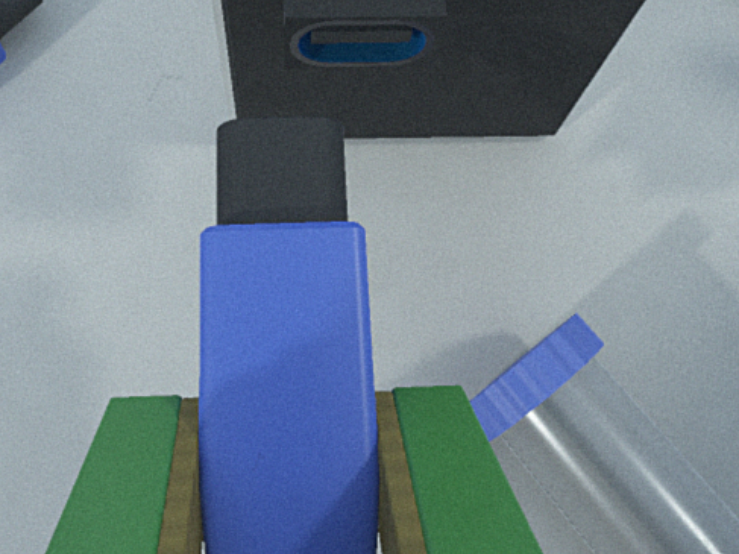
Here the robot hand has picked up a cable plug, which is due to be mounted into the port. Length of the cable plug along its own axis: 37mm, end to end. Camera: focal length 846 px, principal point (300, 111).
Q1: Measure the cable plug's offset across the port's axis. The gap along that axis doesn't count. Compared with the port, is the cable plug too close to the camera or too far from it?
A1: Too far
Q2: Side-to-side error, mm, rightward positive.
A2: -8.2 mm
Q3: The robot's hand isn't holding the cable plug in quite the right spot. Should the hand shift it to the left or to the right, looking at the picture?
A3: It should shift it to the right.
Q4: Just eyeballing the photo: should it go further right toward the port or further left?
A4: It should go further right.
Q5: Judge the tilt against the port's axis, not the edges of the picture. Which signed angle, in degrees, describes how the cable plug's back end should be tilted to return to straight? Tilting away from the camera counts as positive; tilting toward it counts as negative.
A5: -8°
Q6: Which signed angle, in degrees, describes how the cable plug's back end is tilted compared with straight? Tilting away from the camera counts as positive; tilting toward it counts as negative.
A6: +8°
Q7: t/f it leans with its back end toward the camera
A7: false
